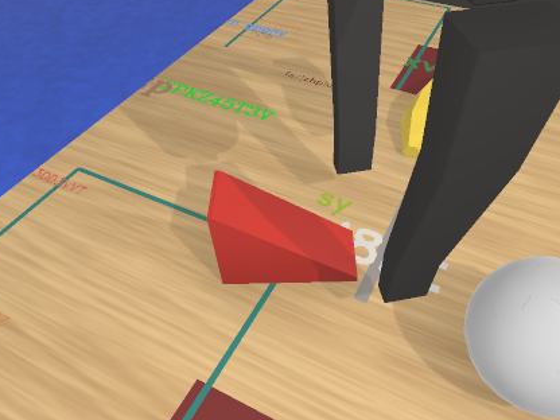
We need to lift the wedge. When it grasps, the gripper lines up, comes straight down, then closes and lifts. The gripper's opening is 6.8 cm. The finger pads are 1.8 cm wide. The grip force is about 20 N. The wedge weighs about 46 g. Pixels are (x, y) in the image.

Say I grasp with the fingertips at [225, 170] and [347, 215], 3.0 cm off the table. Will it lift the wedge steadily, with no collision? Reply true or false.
false
